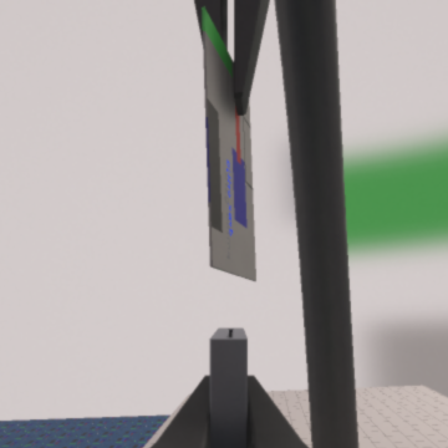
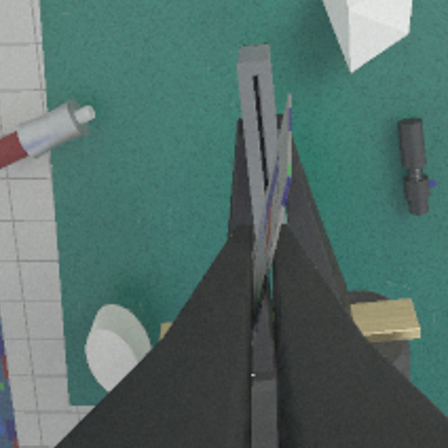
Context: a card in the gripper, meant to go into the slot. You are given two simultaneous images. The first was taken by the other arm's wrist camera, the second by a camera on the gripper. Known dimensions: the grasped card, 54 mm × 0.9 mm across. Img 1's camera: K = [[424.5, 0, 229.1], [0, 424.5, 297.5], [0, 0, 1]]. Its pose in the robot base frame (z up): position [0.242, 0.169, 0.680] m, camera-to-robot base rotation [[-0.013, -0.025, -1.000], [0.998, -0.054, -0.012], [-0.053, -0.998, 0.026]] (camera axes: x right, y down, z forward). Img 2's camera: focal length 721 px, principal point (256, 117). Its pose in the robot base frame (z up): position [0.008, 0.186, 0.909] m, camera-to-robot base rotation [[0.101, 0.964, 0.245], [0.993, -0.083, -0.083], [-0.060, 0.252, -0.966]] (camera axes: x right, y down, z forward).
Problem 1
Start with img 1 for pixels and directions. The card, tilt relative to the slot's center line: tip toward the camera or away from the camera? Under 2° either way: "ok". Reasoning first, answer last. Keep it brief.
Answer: If it were straight, the card would be seen about 94° from end-on
It's seen about 97° from end-on
Its tail end leans 97 - 94 = 3° away from the camera, so its tip points toward the camera
=> toward

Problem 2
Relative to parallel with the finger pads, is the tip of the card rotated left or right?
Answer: right

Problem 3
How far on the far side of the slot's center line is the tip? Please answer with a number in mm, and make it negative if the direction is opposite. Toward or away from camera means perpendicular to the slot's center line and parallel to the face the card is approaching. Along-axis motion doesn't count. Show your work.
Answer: Img 1: tip at (236, 275), slot at (230, 332)
Img 2: tip at (271, 175), slot at (263, 153)
Let g be the gap along the axis, d the offset away from img 1's camera, and s the offset to the right in img 1
s ≈ 2.5 mm
In img 1 it looks 21.3 mm out along the axis: 1.0 g + 0.06 d = 21.3
In img 2 it looks 7.0 mm out along the axis: 0.3 g - 0.95 d - 0.08 s = 7.0
Solving: g = 21.4 mm, d = -0.8 mm
=> -0.8

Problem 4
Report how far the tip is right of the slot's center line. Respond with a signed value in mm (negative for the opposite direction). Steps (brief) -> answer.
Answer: Tip at (236, 275), slot at (230, 332)
Gap along the axis ≈ 21.4 mm
Pushed straight in, it lands at (236, 332)
Its miss has a component of 6.7 px right
Scale that way ≈ 2.66 px/mm
Offset = 6.7 / 2.66 = 2.5 mm
=> 2.5

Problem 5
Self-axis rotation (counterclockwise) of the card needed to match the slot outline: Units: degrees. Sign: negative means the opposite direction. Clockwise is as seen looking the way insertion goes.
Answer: 18

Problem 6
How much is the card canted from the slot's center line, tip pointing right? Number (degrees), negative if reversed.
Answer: 2

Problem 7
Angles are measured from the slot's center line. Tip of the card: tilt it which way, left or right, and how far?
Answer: 2° to the left

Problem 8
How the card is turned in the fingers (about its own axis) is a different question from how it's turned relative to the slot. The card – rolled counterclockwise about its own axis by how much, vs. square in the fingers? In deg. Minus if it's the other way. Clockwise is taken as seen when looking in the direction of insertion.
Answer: -13
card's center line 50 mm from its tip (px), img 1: (232, 145)
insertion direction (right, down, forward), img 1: [0.00, 1.00, -0.02]
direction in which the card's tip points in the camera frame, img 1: [0.03, 1.00, -0.06]
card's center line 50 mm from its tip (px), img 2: (266, 235)
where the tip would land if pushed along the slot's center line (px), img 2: (270, 155)

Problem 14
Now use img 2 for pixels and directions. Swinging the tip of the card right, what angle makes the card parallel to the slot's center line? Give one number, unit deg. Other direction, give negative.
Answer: -2

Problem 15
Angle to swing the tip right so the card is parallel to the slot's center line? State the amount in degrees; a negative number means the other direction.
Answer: -2
